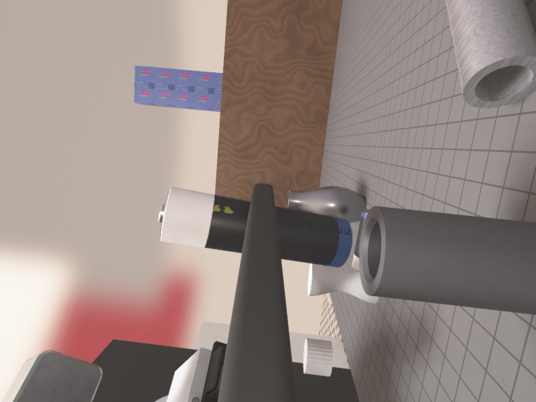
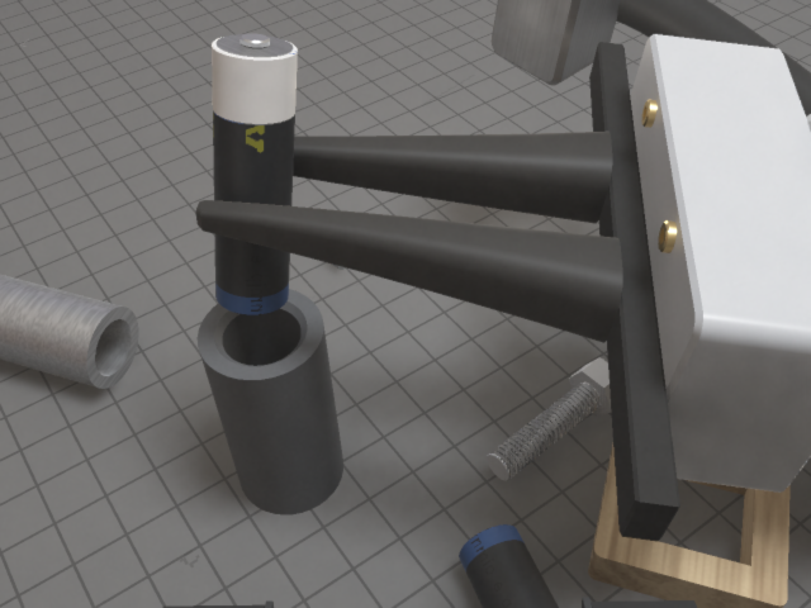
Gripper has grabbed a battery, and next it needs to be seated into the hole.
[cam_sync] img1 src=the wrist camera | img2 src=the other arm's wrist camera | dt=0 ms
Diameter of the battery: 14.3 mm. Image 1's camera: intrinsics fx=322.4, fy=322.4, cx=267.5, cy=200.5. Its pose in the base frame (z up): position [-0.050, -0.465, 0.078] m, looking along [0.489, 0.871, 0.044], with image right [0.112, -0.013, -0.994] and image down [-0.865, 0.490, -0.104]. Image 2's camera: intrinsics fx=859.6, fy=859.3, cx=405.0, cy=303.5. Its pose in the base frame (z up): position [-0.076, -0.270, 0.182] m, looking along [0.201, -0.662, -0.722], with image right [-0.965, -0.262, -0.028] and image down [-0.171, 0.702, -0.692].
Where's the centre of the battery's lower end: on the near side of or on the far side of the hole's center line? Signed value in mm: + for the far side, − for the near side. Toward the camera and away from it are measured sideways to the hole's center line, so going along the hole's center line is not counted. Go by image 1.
-0.6
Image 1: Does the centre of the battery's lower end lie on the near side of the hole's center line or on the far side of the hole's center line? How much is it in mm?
near side, 0.6 mm
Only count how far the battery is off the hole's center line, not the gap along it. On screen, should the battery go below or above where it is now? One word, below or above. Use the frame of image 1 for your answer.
below
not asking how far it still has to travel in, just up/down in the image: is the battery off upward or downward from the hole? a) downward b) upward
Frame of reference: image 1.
b
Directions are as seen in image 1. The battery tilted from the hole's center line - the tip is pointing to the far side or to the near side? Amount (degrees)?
far side, 16°
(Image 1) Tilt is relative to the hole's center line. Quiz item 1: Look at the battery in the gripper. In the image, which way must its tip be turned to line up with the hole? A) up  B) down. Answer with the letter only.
A
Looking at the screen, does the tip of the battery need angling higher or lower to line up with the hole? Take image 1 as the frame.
Higher
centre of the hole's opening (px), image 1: (370, 249)
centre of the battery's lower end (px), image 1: (341, 242)
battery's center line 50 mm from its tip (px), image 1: (165, 213)
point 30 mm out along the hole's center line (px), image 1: (269, 238)
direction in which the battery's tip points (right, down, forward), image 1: [0.96, 0.18, 0.22]
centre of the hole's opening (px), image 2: (260, 330)
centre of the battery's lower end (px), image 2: (252, 296)
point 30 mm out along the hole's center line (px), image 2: (235, 219)
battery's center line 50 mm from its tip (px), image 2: (254, 44)
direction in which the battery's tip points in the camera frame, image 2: [-0.10, 0.85, 0.52]
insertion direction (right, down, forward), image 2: [0.03, 0.69, 0.72]
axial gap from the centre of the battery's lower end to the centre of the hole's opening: 8.9 mm
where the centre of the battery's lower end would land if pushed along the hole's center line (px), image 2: (259, 326)
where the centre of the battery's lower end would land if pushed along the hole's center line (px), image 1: (371, 246)
